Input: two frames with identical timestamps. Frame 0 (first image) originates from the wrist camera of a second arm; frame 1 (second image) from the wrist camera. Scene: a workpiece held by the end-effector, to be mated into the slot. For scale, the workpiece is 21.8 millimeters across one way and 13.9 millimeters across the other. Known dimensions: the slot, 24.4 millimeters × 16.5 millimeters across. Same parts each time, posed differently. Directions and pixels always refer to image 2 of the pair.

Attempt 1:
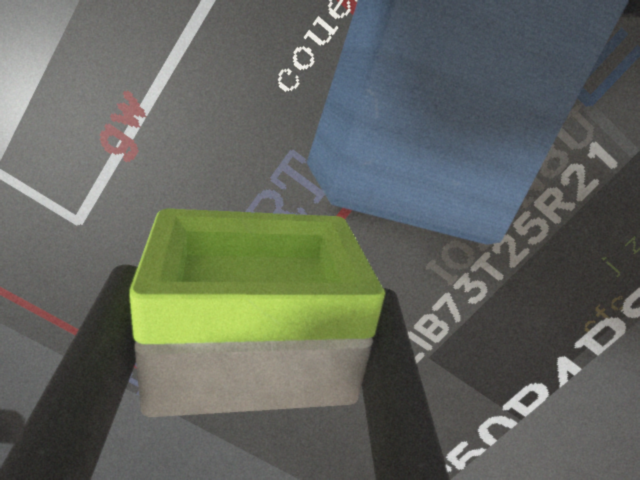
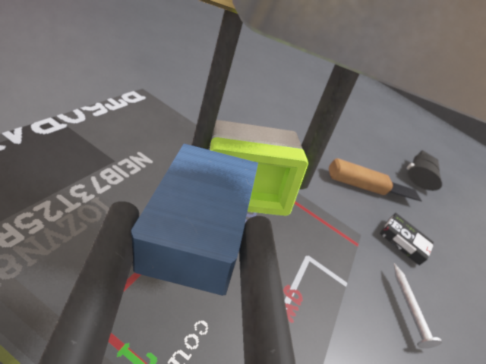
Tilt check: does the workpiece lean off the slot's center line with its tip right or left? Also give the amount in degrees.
11.8° right

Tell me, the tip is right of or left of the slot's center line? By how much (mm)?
11.5 mm left

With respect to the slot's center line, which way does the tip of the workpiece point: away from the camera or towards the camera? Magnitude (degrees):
1.2° towards

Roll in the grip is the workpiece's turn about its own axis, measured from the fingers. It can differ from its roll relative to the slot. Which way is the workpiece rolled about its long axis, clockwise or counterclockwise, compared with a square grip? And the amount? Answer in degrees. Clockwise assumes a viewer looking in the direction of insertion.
0.7° clockwise

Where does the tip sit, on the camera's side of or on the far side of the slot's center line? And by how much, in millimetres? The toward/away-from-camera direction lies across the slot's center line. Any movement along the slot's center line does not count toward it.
16.7 mm to the camera's side

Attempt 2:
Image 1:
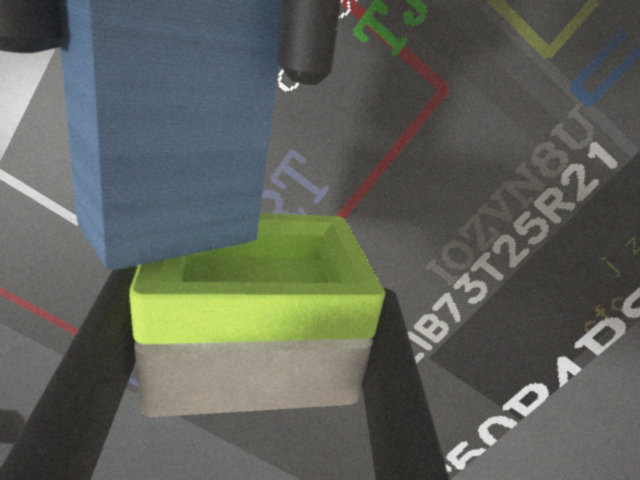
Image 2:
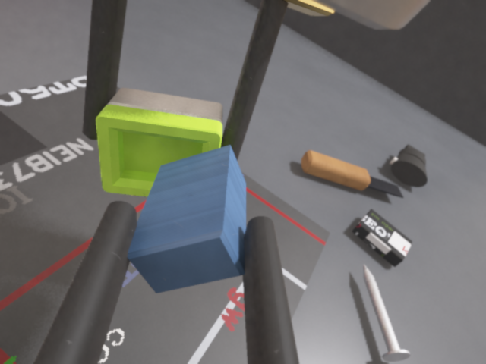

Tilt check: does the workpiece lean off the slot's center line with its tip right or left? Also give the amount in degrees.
2.6° right

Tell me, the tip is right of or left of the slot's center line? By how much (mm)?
13.6 mm right

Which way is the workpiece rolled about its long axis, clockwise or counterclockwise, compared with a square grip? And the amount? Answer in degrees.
29.0° counterclockwise

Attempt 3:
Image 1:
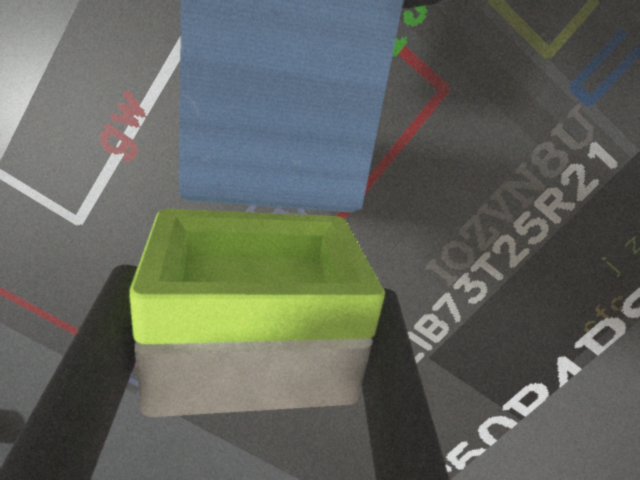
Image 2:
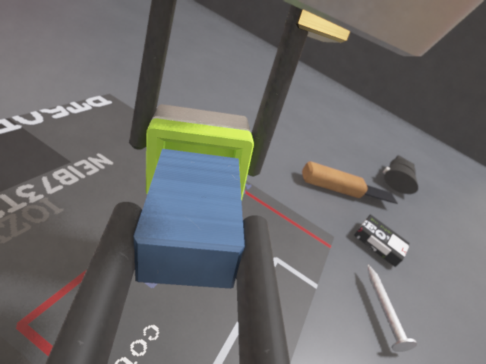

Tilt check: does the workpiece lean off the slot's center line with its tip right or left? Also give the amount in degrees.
1.4° right

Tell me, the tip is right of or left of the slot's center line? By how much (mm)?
0.4 mm right

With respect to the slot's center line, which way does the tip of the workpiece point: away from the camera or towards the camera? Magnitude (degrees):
3.6° towards

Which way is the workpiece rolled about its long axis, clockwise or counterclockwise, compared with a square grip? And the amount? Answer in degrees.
0.1° counterclockwise

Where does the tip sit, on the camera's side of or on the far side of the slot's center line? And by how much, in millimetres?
6.2 mm to the camera's side

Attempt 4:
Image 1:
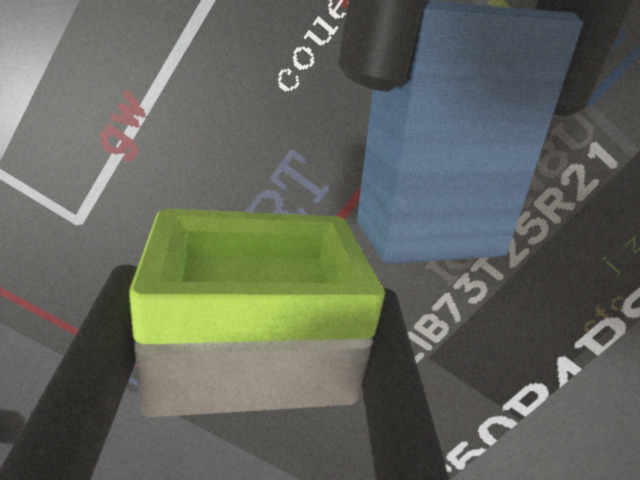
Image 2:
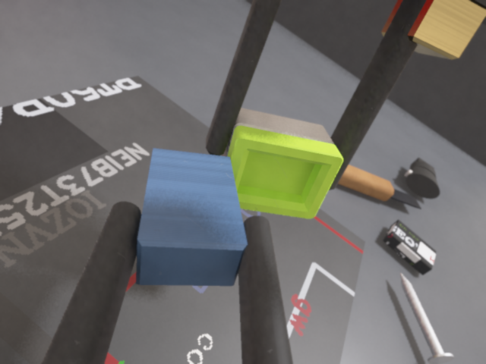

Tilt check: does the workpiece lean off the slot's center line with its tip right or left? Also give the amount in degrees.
4.0° left

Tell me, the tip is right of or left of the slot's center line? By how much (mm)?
27.5 mm left

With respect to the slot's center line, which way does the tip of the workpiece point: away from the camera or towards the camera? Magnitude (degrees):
1.1° towards

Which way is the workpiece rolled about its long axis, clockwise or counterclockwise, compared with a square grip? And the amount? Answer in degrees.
2.2° clockwise

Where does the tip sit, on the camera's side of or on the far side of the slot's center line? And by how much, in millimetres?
8.8 mm to the camera's side

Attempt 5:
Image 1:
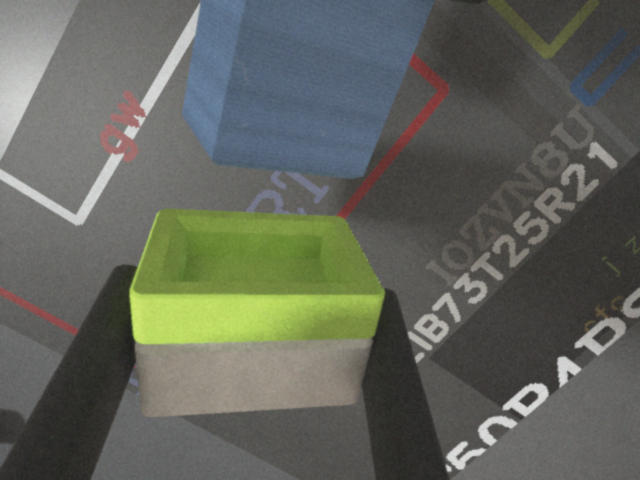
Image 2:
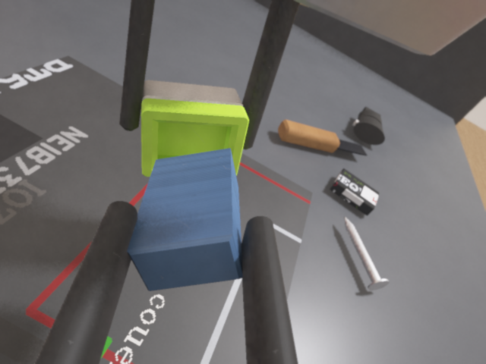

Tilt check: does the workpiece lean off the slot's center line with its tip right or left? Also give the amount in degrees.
8.9° right

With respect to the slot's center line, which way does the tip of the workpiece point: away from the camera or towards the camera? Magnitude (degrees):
6.0° away

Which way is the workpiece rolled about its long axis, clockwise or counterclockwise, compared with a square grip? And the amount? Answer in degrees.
18.9° counterclockwise

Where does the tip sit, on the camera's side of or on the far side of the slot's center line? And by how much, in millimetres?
2.5 mm to the camera's side

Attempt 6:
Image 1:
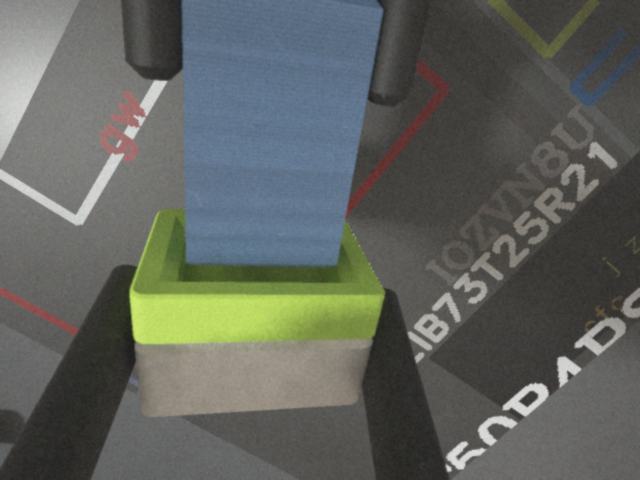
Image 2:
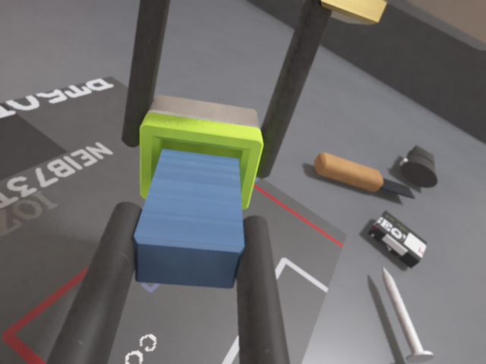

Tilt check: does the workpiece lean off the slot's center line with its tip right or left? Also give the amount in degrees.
0.0°

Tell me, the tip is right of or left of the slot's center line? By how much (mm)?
0.0 mm

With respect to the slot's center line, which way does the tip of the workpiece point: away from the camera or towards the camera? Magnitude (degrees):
0.0°

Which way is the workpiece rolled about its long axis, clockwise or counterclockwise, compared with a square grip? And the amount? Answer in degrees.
0.0°

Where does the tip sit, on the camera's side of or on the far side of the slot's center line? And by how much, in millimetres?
0.0 mm
